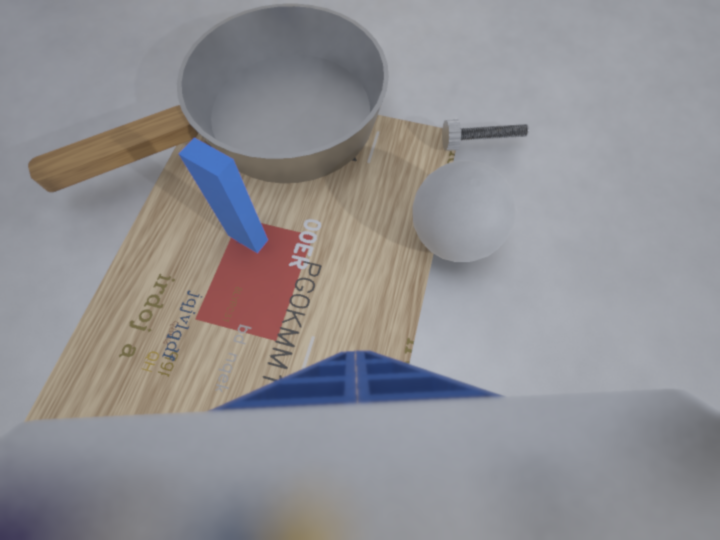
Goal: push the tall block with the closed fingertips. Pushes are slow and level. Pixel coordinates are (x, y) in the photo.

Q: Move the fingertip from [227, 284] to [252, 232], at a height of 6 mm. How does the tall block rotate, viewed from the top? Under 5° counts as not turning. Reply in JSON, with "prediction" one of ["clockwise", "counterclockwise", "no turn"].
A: {"prediction": "counterclockwise"}

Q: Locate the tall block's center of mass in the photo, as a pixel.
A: [230, 203]
